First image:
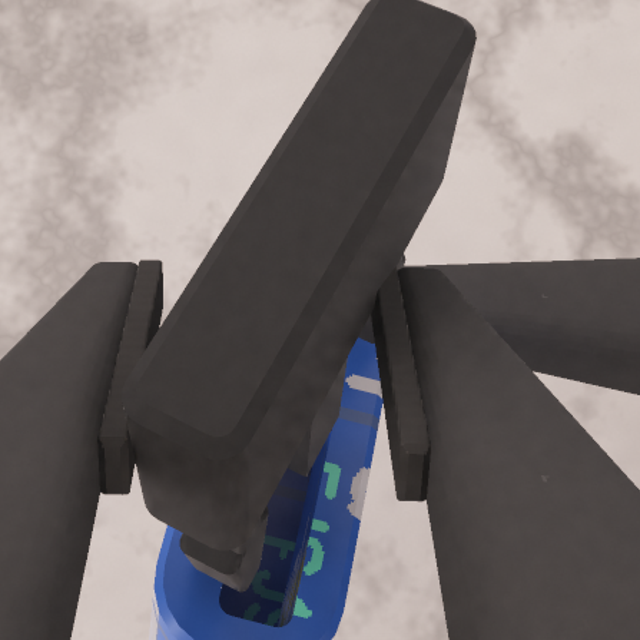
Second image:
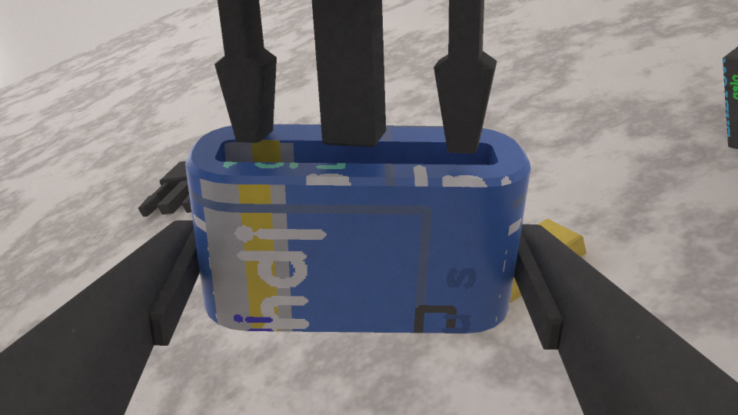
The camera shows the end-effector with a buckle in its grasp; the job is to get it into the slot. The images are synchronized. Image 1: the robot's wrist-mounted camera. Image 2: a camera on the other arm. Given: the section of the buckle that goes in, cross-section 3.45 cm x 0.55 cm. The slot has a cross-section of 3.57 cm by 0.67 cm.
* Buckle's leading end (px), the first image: (296,435)
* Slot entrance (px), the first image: (293,440)
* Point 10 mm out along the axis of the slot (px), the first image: (308,393)
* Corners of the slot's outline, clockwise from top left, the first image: (297,279), (360,294), (289,631), (215,611)
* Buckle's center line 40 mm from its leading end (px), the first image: (314,202)
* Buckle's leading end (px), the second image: (354,140)
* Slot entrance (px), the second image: (356,151)
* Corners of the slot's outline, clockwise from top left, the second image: (222,139), (491,142), (500,165), (212,161)
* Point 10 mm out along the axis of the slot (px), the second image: (357,77)
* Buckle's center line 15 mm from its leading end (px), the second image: (348,19)
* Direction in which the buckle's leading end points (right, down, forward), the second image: [0.05, 0.91, 0.42]
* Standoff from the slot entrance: 1.7 mm
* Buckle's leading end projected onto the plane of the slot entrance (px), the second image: (354,152)
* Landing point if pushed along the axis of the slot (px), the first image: (294,442)
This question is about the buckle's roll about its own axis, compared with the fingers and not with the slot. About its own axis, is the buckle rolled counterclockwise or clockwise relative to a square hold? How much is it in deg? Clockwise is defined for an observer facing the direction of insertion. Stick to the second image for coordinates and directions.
Clockwise, 27°
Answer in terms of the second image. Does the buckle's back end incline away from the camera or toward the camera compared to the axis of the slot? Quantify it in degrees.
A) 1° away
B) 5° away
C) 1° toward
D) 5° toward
B
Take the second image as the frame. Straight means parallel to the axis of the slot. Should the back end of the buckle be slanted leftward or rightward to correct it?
It should be slanted rightward.
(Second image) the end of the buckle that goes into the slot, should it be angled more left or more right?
left
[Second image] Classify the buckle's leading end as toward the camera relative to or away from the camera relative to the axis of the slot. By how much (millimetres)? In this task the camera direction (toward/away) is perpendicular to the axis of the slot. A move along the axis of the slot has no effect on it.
Toward, 0.1 mm
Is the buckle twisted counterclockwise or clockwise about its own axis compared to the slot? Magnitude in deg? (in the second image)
Clockwise, 15°
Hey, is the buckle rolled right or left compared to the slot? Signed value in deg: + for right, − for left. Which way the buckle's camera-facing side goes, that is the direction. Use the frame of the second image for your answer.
-15
